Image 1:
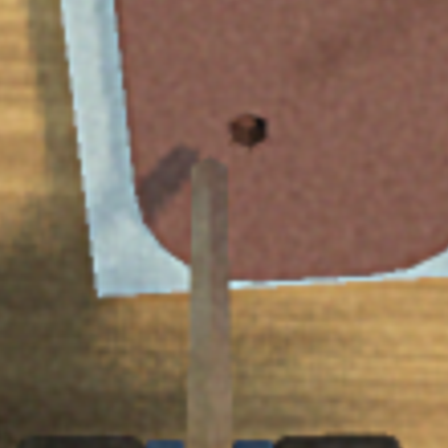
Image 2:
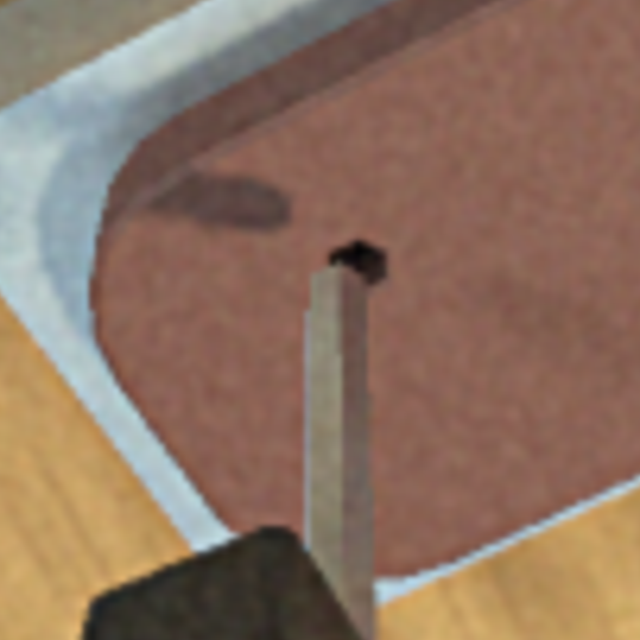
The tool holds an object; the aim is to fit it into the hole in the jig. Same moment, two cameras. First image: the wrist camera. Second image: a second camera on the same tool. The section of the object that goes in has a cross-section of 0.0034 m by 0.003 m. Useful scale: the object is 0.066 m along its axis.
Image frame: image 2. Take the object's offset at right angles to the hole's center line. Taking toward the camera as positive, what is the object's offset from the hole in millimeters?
3.3 mm

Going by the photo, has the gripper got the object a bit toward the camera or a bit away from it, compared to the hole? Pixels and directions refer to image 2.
A bit toward the camera, 3.3 mm.

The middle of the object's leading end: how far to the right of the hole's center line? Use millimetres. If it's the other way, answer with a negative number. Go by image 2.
-1.2

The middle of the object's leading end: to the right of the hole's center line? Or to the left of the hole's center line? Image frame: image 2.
Left

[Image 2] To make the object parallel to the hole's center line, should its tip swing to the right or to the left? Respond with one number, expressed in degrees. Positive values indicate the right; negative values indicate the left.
0
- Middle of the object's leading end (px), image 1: x=209, y=173
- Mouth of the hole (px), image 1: x=248, y=132
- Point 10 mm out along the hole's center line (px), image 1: x=251, y=192
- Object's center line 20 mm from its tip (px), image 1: x=209, y=312
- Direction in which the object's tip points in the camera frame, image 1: [-0.01, -0.49, 0.87]
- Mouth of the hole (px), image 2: x=358, y=269
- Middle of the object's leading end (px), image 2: x=337, y=287
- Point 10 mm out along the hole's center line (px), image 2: x=361, y=364
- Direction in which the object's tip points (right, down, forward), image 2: [-0.01, -0.49, 0.87]
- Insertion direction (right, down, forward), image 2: [-0.01, -0.49, 0.87]
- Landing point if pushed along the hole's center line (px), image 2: x=336, y=220
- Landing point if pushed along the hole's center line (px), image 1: x=209, y=130
